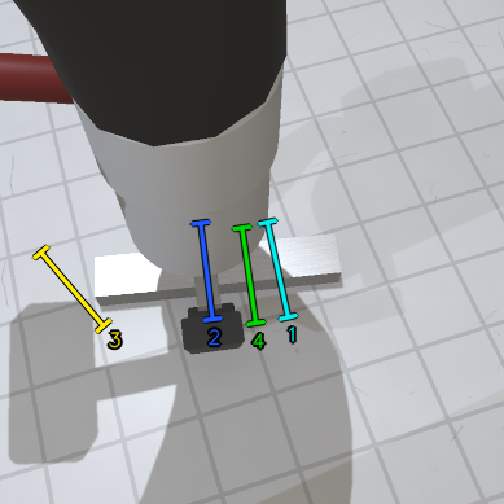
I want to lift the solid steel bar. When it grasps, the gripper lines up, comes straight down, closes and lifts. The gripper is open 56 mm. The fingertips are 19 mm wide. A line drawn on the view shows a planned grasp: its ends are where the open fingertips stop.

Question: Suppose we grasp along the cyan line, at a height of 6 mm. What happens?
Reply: It's held firmly, and lifts cleanly.
